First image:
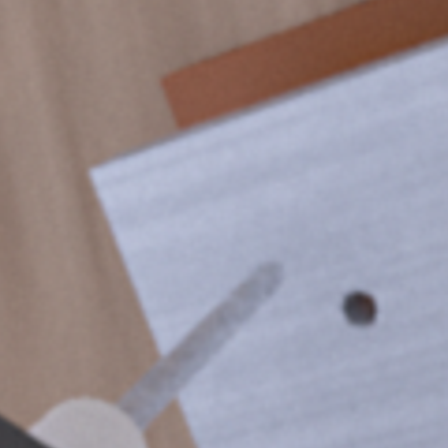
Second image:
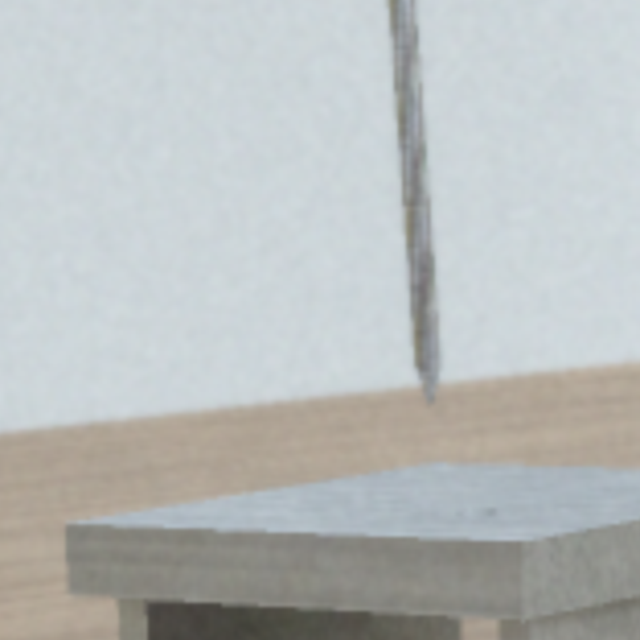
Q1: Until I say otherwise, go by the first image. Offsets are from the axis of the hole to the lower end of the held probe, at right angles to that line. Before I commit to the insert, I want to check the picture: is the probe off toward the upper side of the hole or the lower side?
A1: It's off toward the upper side in the picture.
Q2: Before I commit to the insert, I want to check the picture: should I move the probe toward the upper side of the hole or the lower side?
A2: Move it toward the lower side in the picture.
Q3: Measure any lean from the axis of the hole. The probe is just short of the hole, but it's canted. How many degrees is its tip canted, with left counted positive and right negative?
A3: +2°
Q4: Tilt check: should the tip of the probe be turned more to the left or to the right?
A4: right
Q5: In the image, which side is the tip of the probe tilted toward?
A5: Left
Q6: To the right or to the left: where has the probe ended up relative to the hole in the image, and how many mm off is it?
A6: To the left, 3.3 mm
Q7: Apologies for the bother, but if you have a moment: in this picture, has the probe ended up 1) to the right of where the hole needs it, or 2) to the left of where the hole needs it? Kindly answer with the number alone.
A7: 2
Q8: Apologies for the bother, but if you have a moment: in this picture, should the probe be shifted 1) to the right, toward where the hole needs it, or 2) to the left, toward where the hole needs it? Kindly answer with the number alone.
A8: 1
